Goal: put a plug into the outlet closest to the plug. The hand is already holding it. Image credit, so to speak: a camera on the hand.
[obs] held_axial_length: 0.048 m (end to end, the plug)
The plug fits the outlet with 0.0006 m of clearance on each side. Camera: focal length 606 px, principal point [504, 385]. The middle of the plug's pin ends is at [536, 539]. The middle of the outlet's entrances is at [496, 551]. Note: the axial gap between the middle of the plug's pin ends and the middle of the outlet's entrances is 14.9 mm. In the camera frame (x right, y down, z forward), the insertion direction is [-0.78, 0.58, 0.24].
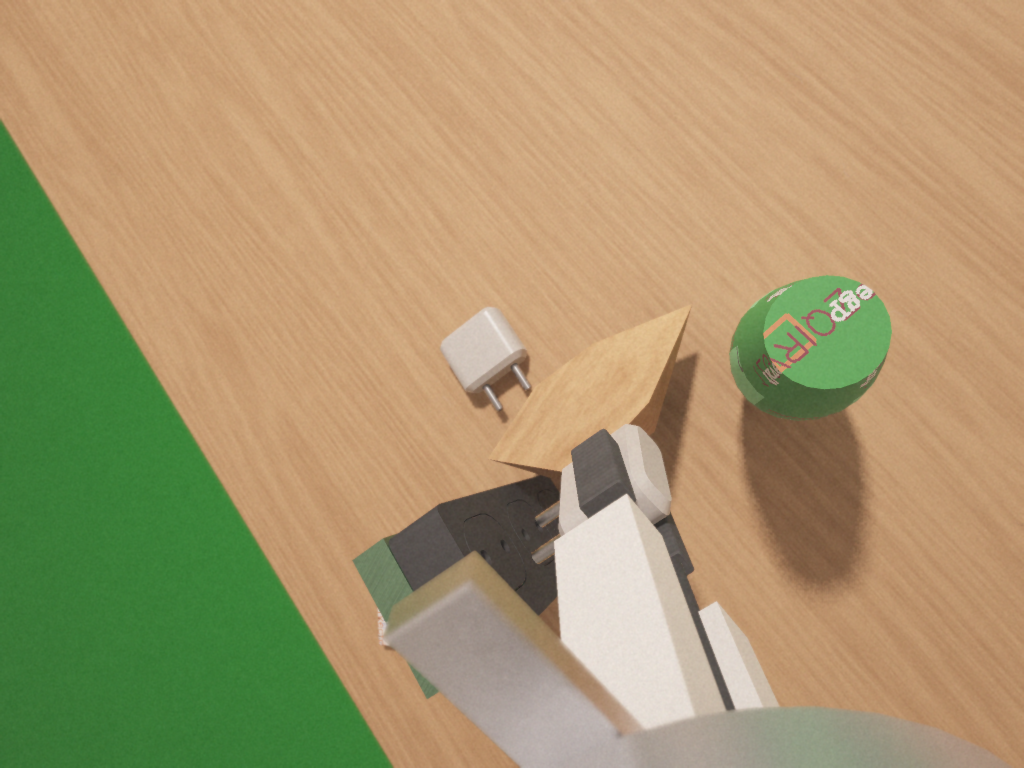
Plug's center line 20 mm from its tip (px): [582, 509]
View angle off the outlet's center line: 67 degrees
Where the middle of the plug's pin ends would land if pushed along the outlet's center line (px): [502, 562]
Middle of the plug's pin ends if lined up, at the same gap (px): [530, 528]
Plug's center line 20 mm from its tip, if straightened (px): [584, 508]
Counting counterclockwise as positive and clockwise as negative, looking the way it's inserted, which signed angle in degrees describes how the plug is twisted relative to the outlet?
29°
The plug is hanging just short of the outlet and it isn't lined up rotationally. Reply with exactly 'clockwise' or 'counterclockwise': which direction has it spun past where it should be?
counterclockwise
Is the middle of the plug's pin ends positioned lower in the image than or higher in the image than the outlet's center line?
Lower
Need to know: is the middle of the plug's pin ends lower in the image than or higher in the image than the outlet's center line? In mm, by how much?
Lower, 4 mm
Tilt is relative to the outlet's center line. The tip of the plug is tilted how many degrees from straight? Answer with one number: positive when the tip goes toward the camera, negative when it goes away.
-8°
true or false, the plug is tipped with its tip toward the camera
false
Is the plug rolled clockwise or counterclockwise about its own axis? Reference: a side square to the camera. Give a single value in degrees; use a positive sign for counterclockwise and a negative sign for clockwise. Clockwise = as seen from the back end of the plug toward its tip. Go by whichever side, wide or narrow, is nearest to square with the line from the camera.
28
